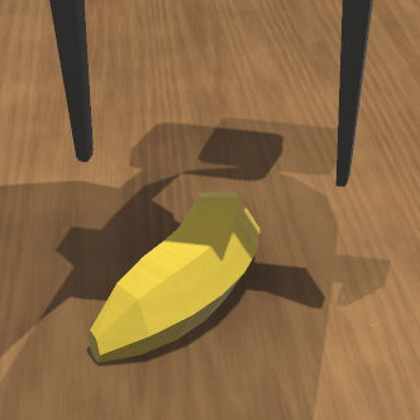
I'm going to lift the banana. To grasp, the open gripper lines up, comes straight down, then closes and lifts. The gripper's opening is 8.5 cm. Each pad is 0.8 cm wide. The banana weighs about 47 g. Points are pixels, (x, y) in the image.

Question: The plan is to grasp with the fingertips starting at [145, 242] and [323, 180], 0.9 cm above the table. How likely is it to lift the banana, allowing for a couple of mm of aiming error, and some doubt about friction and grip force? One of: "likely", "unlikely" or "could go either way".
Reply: unlikely
